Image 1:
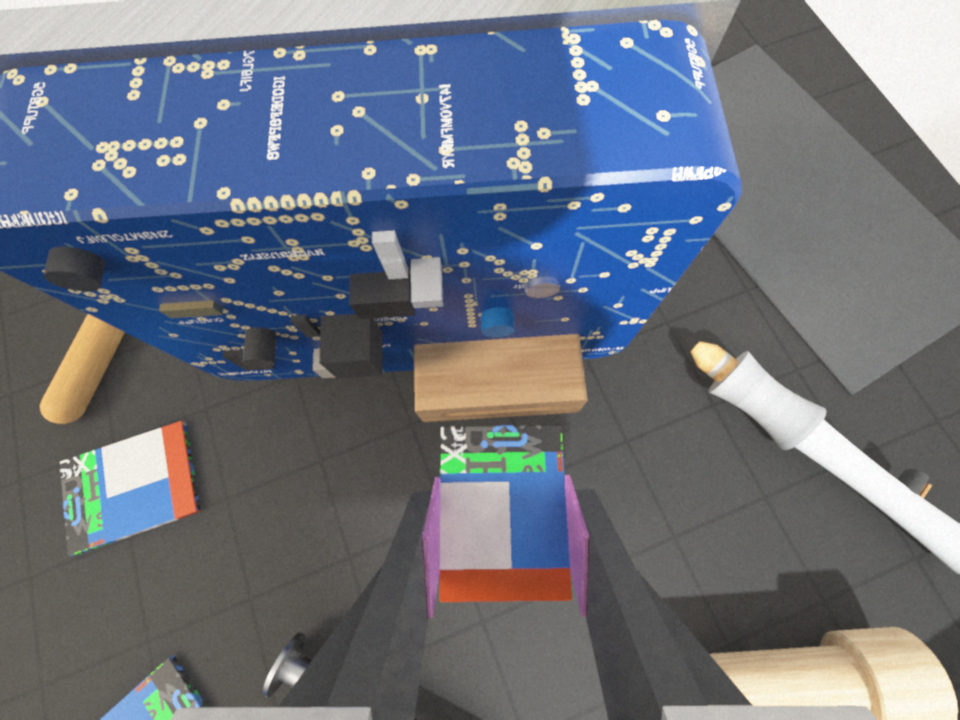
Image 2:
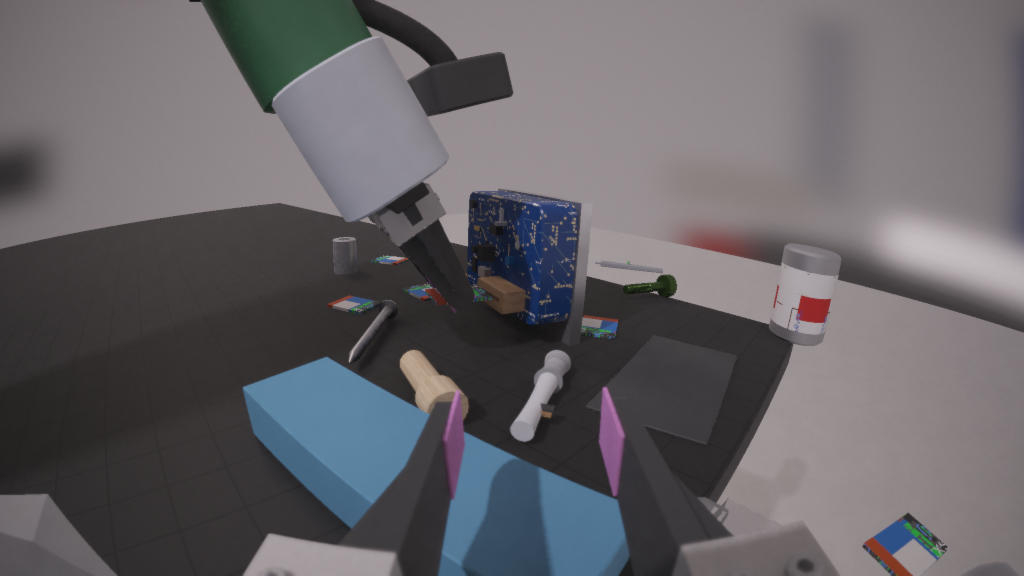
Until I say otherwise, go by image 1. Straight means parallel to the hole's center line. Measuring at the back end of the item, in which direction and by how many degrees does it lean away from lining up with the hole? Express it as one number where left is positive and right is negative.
+3°
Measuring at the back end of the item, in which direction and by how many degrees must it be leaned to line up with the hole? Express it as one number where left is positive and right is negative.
-3°
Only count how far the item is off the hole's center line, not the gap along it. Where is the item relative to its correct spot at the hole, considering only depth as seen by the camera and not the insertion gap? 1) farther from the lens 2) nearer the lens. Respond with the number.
2
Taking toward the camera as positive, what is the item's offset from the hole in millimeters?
2.5 mm
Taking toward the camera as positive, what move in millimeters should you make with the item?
-2.5 mm
